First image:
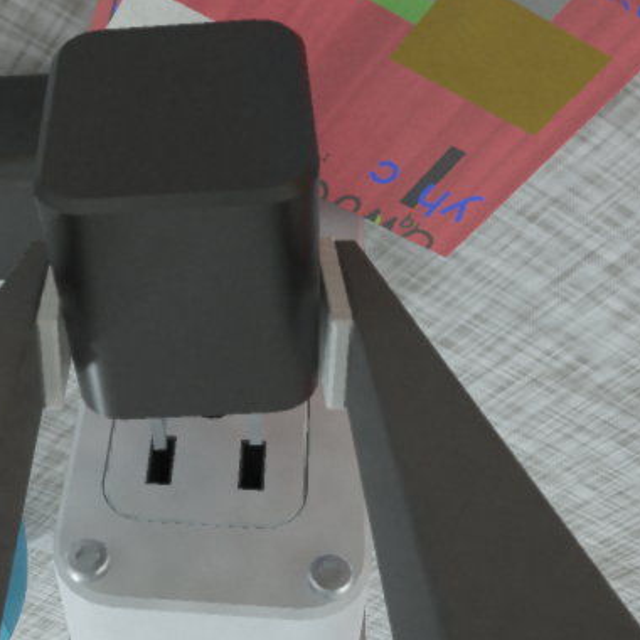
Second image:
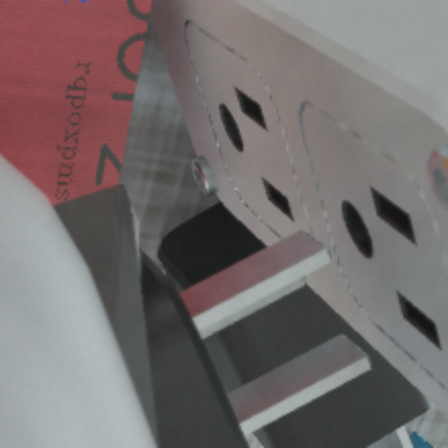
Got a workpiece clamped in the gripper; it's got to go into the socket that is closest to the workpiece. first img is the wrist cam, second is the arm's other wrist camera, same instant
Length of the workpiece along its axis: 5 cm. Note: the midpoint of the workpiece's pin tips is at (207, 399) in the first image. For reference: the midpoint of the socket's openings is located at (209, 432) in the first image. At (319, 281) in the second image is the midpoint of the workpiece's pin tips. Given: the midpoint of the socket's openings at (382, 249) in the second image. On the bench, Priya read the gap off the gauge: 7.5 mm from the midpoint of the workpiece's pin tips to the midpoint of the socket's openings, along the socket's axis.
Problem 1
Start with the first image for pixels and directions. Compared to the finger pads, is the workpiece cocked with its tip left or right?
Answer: Right

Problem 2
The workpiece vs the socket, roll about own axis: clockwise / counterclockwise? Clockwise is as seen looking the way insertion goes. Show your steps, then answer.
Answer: Across its tip, its midline runs from (156, 402) to (259, 397)
Matched to the socket, that would run from (156, 398) to (259, 400)
So it's rolled about 5° counterclockwise
Answer: Counterclockwise

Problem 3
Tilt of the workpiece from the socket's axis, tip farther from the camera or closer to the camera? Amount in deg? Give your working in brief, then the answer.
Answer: If it were straight, the workpiece would be seen about 39° from end-on
It's seen about 39° from end-on
Its back end leans 39 - 39 = 0°
Answer: 0°

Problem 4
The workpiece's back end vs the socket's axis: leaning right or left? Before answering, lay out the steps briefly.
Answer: Tip at (207, 399)
50 mm back along its center line: (175, 102)
If it were straight, that would be at (198, 103)
The difference has a component of 23.1 px left
At about 9.45 px/mm, that's 23.1 / 9.45 = 2.4 mm
Its back end leans asin(2.4 / 50) = 3° that way, so its tip points right
Answer: Left
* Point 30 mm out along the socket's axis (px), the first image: (205, 284)
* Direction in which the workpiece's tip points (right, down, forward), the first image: [0.08, 0.70, 0.71]
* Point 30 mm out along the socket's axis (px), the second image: (121, 373)
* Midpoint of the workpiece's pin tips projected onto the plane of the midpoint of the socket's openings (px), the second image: (382, 251)
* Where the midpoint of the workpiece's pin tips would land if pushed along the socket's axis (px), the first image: (208, 432)
